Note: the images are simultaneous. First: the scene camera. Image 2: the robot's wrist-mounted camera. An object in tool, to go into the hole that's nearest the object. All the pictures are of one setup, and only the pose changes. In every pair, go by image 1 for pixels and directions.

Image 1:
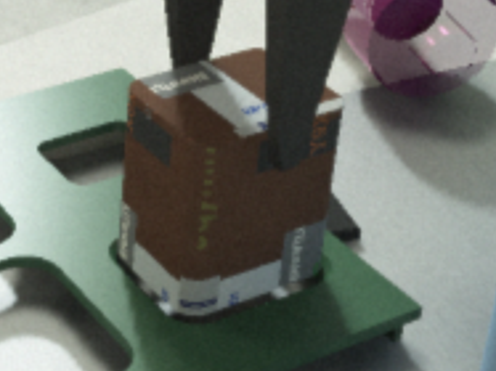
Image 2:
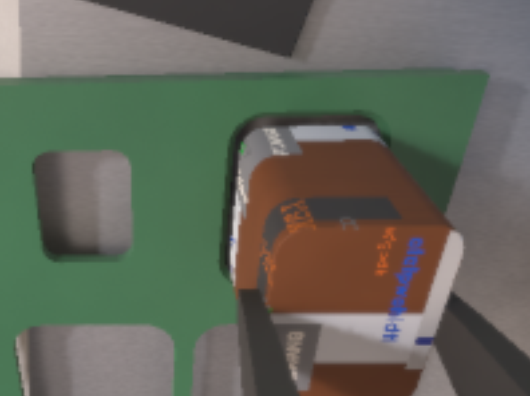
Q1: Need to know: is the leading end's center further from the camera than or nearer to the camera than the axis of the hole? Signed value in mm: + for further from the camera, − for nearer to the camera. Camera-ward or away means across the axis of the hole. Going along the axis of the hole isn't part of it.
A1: -1
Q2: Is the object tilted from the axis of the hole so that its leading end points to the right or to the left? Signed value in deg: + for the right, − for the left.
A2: 0
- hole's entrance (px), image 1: (219, 258)
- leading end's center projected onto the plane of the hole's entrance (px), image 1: (217, 259)
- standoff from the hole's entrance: 0 mm

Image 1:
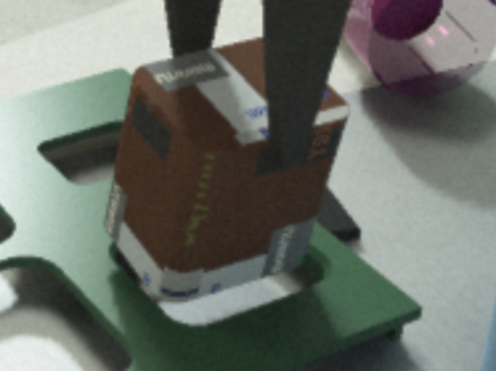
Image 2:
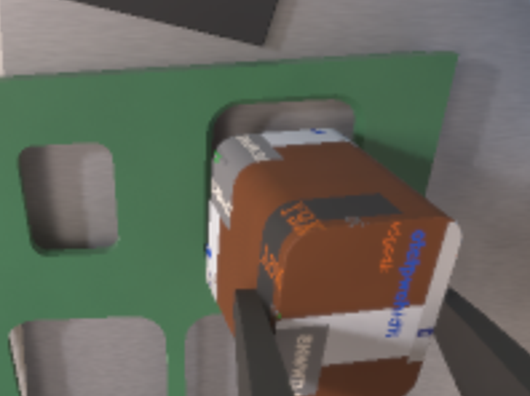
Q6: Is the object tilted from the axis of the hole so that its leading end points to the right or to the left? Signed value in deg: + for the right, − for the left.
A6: -6
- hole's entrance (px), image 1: (219, 258)
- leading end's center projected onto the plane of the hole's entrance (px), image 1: (201, 257)
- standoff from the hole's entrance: 6 mm

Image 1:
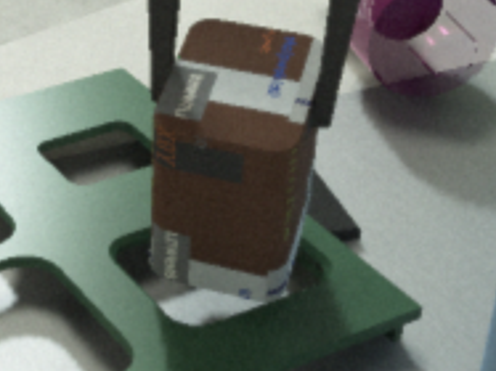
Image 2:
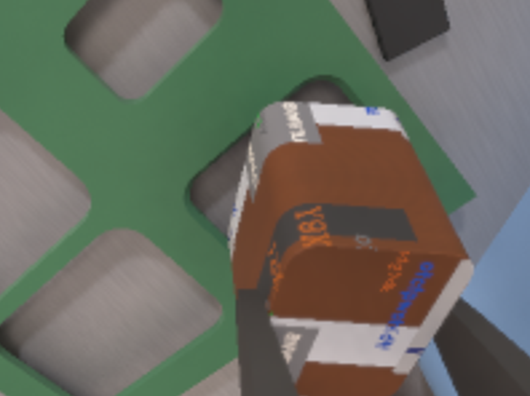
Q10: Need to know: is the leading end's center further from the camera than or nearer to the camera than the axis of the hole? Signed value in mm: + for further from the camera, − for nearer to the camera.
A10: +3
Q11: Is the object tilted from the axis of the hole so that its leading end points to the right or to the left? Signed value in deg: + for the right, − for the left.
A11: +2
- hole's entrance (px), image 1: (219, 258)
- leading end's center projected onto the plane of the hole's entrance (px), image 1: (229, 253)
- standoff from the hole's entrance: 9 mm

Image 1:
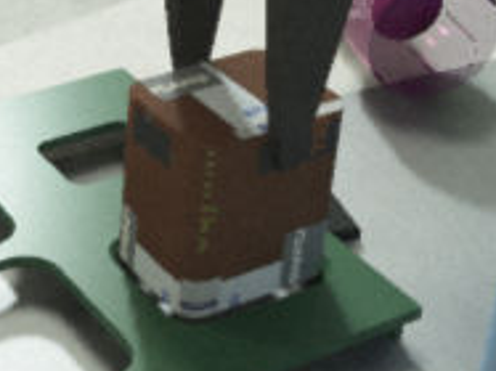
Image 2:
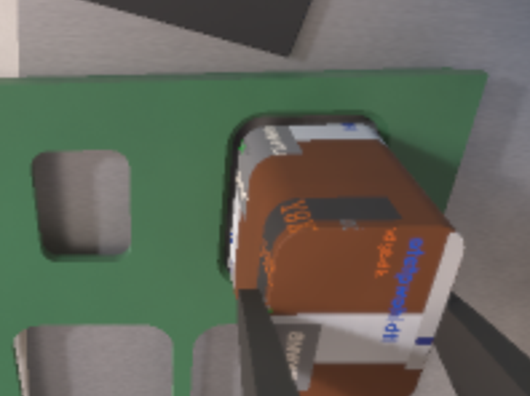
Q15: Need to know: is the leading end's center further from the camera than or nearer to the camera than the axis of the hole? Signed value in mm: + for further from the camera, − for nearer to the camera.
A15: -1
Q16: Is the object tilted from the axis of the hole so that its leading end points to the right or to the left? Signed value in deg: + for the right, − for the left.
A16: 0
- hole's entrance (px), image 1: (219, 258)
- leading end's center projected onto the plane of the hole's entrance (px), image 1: (218, 260)
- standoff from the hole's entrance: 0 mm
